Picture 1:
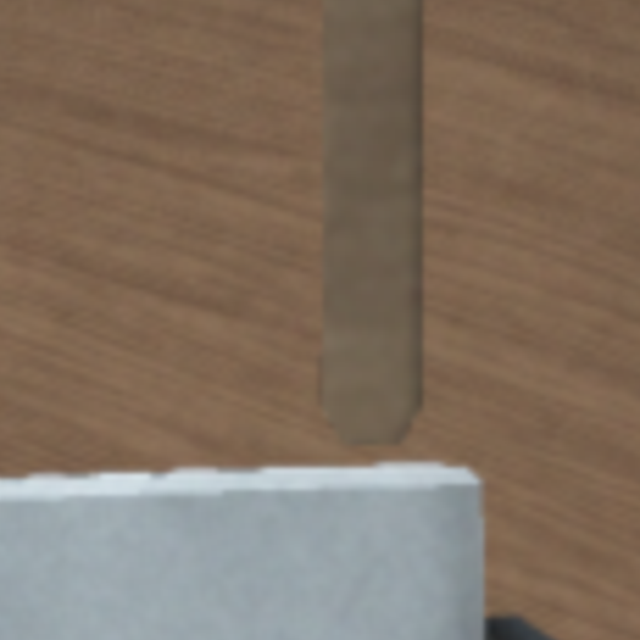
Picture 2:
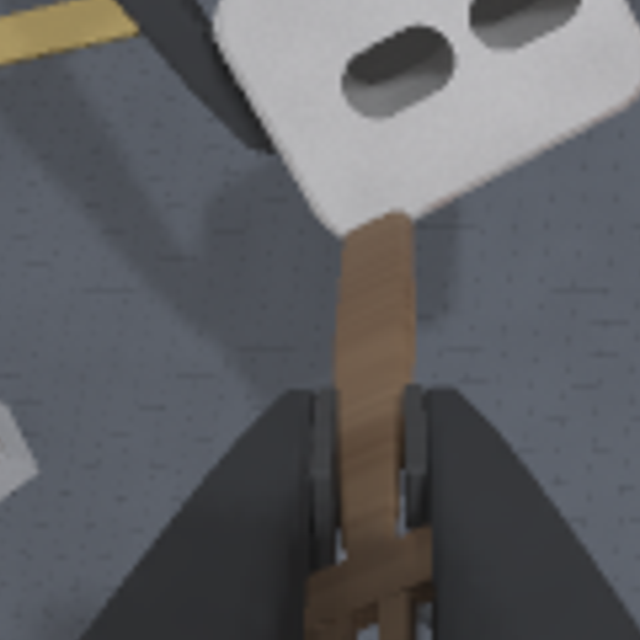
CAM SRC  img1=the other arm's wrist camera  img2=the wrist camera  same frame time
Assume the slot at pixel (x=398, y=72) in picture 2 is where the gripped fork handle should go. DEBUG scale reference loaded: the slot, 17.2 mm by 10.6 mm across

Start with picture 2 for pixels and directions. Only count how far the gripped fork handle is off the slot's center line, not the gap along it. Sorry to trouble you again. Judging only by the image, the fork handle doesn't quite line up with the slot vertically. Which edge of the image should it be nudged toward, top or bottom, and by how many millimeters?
Top, 22.2 mm
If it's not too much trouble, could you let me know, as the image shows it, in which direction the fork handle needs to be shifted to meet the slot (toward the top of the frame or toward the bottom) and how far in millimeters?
Toward the top of the frame, 22.2 mm
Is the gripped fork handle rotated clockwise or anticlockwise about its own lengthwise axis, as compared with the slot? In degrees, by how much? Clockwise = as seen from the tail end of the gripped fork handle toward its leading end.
3 degrees clockwise
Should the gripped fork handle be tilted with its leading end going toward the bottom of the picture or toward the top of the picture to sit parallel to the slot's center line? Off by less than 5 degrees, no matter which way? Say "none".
none
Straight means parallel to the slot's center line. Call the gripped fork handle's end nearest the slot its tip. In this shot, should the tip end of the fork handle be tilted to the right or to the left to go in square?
It should be tilted to the left.
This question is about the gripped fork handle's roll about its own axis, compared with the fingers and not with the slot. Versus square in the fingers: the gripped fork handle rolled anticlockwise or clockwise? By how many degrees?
24 degrees anticlockwise
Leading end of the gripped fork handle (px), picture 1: (371, 443)
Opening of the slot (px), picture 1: (240, 471)
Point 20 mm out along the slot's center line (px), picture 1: (233, 258)
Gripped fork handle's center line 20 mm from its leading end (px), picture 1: (372, 251)
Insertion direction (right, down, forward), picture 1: [0.03, 0.99, 0.17]
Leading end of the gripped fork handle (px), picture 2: (377, 225)
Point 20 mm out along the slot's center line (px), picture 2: (403, 93)
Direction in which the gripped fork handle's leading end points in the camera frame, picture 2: [-0.02, -0.41, 0.91]
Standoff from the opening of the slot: 2.3 mm
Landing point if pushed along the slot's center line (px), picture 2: (377, 221)
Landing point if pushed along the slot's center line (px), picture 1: (371, 466)
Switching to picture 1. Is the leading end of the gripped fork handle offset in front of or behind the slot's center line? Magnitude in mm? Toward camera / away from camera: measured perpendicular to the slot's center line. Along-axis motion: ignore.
18.3 mm behind
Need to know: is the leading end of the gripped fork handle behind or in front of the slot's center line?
Behind
